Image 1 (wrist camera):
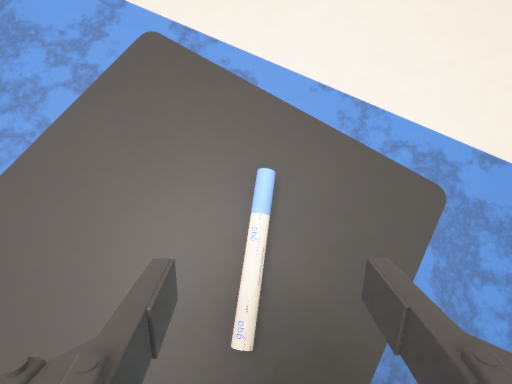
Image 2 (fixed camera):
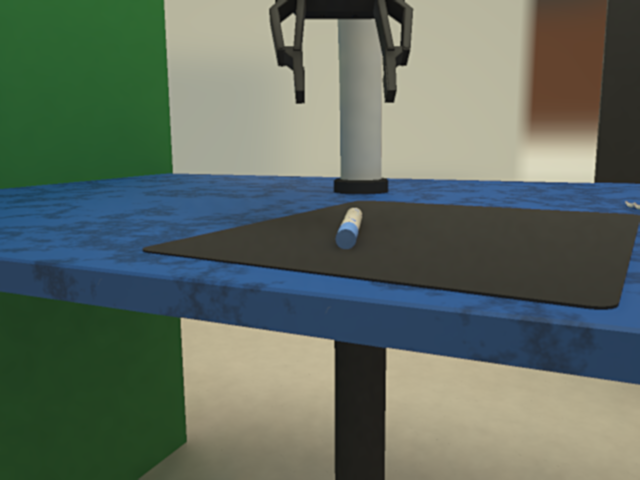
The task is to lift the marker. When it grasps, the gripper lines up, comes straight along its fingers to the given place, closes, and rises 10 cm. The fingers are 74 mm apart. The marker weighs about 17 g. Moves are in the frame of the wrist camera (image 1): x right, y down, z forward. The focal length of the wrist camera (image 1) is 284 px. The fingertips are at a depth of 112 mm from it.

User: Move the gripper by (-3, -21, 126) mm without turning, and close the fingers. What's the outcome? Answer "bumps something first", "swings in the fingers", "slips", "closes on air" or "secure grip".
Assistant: secure grip

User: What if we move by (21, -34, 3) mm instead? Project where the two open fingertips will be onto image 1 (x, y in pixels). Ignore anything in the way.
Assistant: (230, 192) and (412, 193)

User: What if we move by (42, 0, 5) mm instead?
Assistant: (284, 276) and (461, 275)

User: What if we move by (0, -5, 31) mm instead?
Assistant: (194, 250) and (340, 250)
